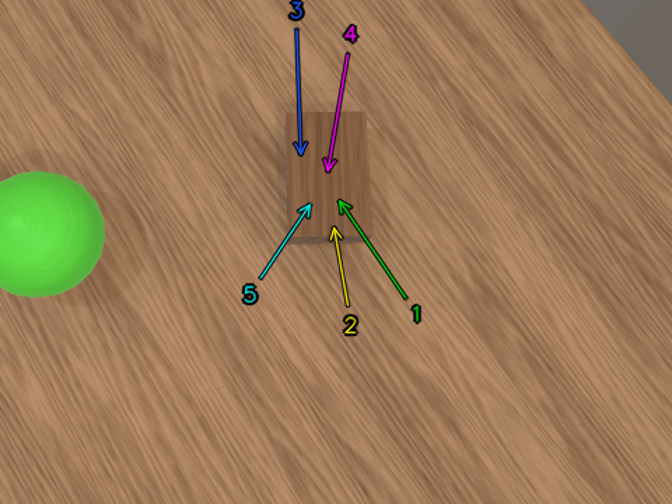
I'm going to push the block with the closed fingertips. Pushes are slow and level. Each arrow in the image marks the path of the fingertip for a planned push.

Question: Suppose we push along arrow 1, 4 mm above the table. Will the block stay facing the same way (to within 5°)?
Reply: Yes
